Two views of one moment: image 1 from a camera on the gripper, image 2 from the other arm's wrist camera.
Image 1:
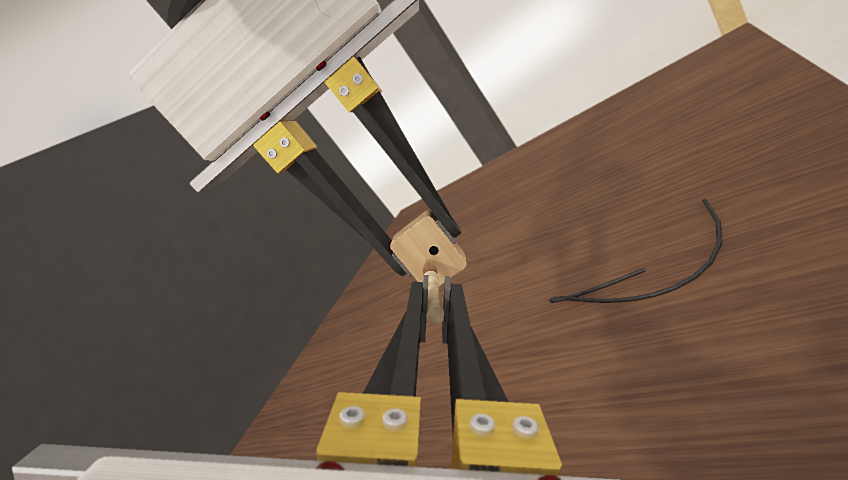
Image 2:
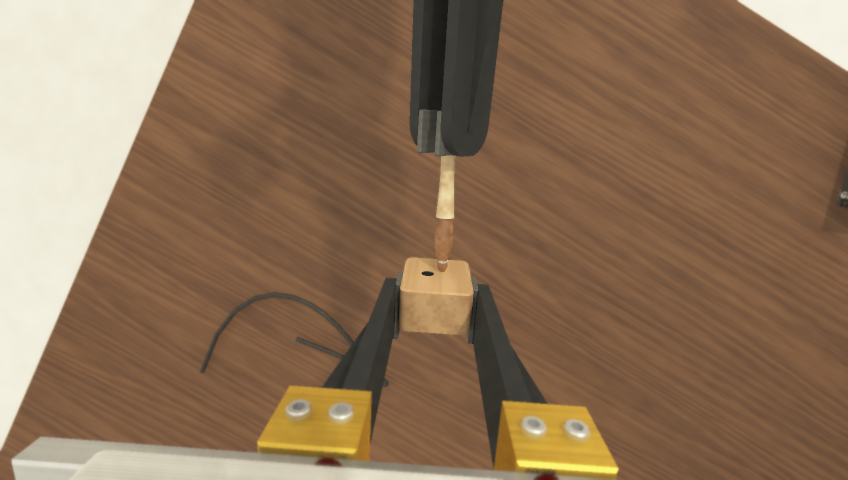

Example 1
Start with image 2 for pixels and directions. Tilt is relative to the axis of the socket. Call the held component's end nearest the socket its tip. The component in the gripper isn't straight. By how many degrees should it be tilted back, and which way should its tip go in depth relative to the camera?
4°, tip away from the camera
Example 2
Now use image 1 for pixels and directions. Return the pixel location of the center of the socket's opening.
(433, 250)
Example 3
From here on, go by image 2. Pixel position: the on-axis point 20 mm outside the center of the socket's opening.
(431, 223)
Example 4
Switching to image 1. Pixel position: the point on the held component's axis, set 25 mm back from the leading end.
(431, 281)
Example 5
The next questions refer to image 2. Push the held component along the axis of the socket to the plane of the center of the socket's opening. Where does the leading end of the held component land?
(442, 271)
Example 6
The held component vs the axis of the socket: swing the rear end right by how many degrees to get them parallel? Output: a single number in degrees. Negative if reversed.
1
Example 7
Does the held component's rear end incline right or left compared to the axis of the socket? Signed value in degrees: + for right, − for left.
-1
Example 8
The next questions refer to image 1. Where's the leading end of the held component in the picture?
(428, 261)
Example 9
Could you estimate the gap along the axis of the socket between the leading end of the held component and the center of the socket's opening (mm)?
0.2
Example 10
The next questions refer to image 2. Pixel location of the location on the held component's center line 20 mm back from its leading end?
(444, 220)
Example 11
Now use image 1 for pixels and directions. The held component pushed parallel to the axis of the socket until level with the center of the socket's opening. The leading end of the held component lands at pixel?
(428, 261)
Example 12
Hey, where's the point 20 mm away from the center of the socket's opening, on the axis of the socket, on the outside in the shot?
(433, 262)
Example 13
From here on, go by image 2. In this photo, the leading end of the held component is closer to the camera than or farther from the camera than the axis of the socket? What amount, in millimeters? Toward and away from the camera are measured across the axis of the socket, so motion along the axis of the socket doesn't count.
3.0 mm farther
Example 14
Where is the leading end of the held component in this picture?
(442, 271)
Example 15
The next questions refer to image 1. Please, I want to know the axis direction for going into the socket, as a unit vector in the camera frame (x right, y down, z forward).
[0.03, -0.25, 0.97]
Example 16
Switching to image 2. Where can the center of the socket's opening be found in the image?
(427, 273)
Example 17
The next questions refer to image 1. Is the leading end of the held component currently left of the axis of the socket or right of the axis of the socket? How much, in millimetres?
2.4 mm left
